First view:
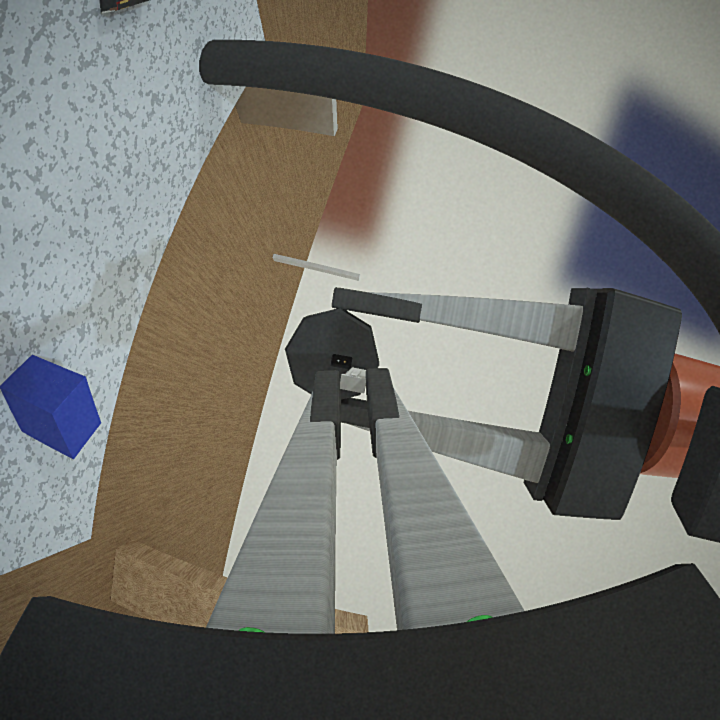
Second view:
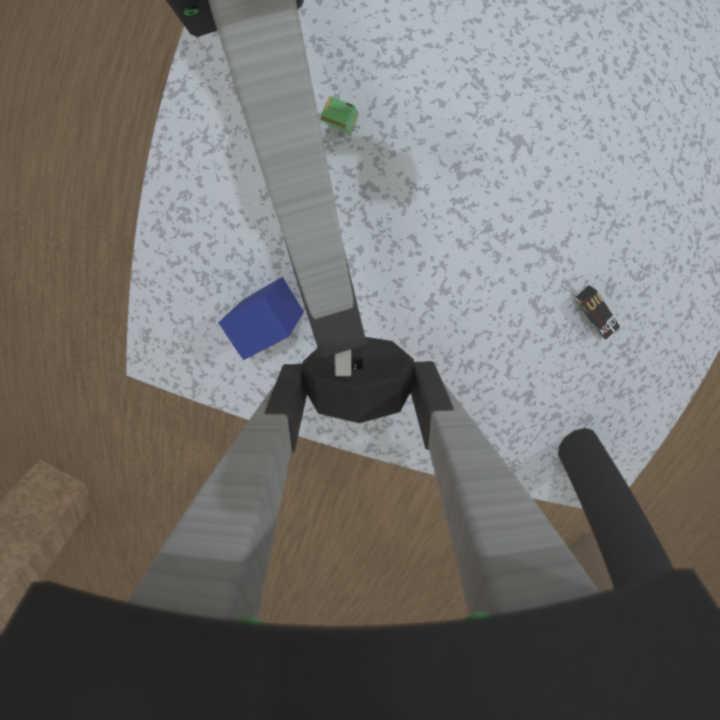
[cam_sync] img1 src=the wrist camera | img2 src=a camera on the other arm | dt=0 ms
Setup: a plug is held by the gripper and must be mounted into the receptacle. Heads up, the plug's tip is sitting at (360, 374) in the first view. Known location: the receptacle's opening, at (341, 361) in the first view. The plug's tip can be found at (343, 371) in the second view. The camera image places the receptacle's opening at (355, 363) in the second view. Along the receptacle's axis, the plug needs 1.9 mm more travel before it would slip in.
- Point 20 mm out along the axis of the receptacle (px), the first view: (338, 370)
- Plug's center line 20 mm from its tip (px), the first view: (352, 383)
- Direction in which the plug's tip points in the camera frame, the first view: [0.16, -0.15, 0.98]
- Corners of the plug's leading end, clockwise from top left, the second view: (336, 367), (351, 366), (350, 376), (335, 376)
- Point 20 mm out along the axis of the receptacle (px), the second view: (354, 315)
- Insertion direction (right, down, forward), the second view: [0.01, 0.88, 0.47]
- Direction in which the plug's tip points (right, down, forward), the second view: [0.02, 0.94, 0.35]
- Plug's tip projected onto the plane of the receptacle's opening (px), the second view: (343, 376)
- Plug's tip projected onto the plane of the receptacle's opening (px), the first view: (360, 373)
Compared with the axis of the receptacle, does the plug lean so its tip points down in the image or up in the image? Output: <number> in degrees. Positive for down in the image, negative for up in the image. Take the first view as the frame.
1.3
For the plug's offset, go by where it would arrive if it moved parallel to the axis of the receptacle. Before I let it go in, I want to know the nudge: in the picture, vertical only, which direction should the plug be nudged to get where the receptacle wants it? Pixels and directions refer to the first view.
Up
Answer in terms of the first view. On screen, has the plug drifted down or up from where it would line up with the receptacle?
Down
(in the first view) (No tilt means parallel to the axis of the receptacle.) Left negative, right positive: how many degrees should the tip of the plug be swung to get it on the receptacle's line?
-7.5°
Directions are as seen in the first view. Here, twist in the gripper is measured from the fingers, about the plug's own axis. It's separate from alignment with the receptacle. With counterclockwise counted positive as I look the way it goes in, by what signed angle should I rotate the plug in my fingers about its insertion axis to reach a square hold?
12.1°
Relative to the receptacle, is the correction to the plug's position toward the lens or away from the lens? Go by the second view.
Away from the lens
